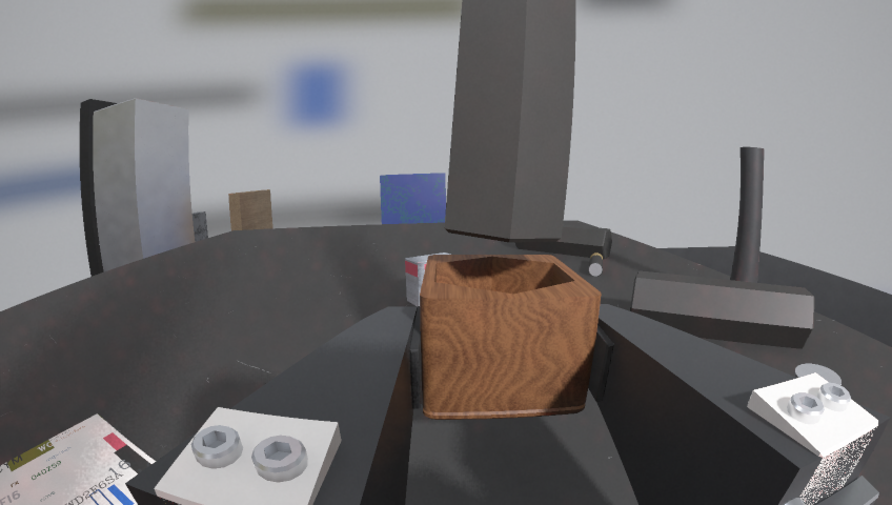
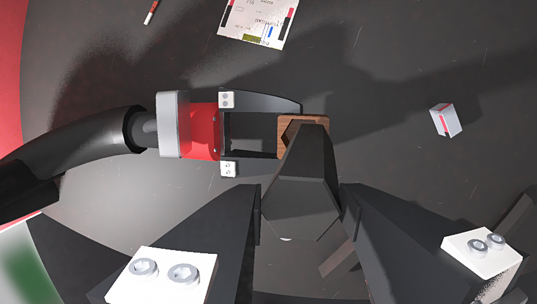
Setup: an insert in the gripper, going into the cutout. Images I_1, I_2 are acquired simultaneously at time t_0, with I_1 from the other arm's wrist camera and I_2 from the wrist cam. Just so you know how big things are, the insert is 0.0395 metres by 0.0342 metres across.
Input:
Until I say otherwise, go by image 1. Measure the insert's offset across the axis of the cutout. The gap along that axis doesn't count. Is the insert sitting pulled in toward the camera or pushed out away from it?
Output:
Pushed out away from the camera, 9.0 mm.
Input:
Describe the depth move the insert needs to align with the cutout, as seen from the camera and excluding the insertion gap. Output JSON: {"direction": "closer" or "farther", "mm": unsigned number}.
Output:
{"direction": "closer", "mm": 9.0}
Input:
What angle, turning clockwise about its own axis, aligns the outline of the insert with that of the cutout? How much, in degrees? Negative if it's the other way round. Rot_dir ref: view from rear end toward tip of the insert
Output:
0
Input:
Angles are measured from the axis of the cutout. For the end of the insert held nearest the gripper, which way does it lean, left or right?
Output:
right
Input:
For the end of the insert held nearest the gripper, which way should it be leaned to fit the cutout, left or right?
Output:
left
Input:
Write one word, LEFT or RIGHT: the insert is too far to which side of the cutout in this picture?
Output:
LEFT
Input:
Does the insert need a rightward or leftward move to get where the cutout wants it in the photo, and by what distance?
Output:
Rightward, 0.8 mm
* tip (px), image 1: [499, 232]
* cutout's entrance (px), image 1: [501, 271]
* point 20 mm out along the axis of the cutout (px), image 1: [502, 203]
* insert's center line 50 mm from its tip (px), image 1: [512, 73]
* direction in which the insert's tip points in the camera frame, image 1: [-0.08, 0.98, 0.19]
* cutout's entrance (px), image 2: [302, 138]
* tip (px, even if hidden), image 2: [311, 141]
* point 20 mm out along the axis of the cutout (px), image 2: [301, 142]
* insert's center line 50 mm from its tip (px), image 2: [308, 159]
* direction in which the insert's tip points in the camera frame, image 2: [0.22, -0.30, 0.93]
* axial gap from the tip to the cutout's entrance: 10.2 mm
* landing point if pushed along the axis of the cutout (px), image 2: [311, 139]
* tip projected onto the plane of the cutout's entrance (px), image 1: [498, 264]
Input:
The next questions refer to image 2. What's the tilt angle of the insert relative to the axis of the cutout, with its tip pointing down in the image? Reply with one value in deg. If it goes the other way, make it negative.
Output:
-4
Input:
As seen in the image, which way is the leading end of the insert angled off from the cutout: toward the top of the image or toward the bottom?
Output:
top
